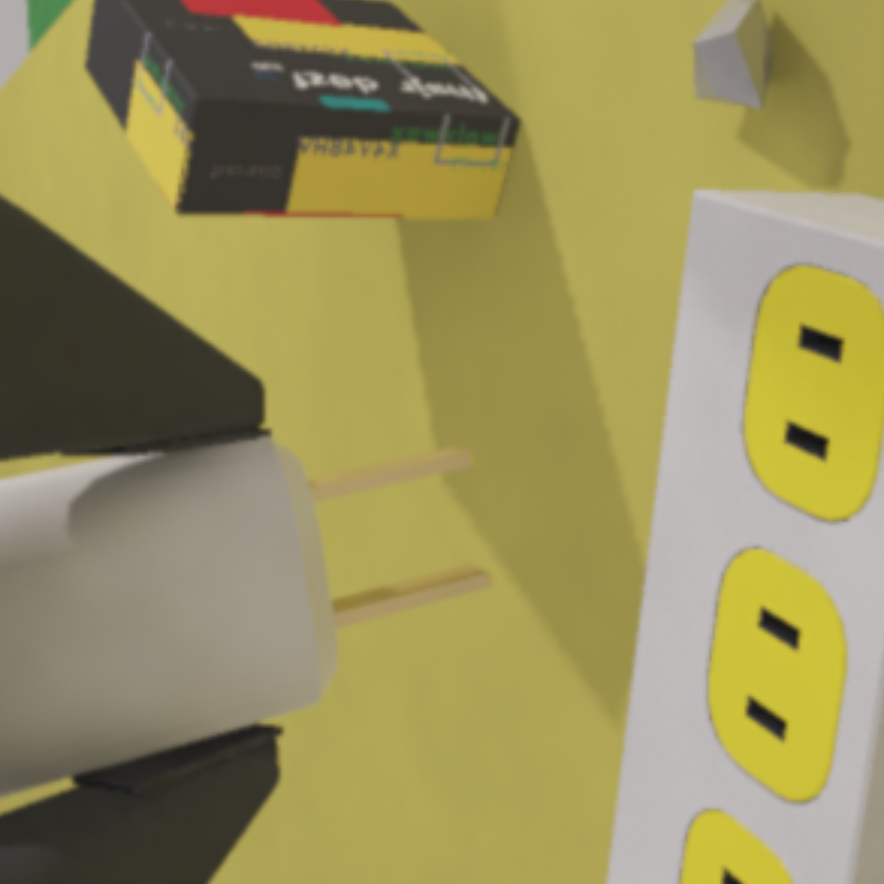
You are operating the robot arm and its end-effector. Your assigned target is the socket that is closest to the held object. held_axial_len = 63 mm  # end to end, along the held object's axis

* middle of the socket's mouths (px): (813, 392)
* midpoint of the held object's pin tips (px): (474, 514)
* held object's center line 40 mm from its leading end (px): (59, 617)
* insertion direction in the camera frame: [0.77, -0.02, 0.64]
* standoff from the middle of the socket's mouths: 46.2 mm
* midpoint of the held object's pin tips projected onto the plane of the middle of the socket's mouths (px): (793, 467)
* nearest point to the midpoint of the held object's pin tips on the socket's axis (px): (492, 425)
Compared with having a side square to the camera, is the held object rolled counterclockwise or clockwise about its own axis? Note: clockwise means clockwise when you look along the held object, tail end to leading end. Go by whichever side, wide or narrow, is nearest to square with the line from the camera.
clockwise
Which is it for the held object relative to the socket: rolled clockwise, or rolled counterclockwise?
counterclockwise
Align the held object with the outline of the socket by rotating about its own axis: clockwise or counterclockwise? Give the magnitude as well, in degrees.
clockwise, 15.8 degrees
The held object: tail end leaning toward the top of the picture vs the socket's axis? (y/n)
no
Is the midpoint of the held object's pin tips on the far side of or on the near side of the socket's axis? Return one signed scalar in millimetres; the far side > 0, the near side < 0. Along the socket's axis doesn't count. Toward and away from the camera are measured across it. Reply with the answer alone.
5.5
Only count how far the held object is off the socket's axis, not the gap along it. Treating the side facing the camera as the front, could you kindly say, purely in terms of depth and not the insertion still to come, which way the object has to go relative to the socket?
Toward the front
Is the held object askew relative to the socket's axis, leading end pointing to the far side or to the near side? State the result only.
near side
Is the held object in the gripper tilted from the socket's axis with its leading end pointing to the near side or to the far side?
near side
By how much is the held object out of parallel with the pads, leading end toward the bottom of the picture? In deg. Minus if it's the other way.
-7.1
